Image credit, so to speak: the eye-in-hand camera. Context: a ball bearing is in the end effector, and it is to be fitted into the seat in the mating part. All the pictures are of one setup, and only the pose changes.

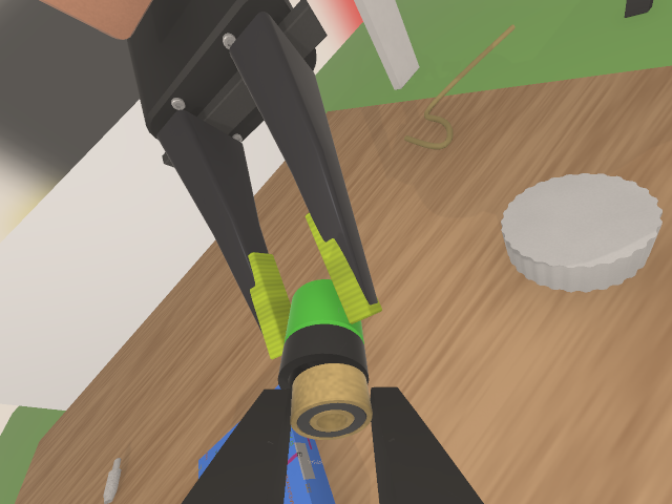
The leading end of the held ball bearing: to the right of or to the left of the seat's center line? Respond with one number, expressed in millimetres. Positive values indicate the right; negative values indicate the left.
+1.7
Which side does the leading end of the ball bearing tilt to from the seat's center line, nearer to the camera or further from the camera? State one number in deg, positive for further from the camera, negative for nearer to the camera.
+0.3
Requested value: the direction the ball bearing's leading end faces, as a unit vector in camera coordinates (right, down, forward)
[-0.09, -0.53, 0.84]

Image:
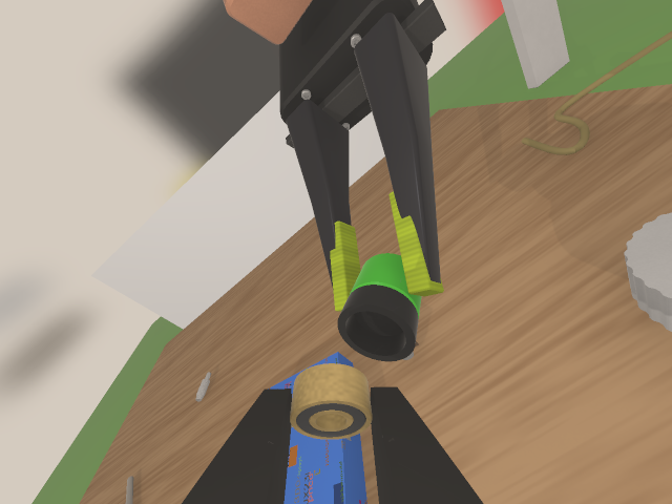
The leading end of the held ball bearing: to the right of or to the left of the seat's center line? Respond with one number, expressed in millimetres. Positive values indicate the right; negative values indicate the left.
-6.7
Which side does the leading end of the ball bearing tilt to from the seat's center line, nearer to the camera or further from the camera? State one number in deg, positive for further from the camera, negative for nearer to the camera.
+4.0
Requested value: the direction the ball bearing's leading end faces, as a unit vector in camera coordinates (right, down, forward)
[-0.02, -0.53, 0.85]
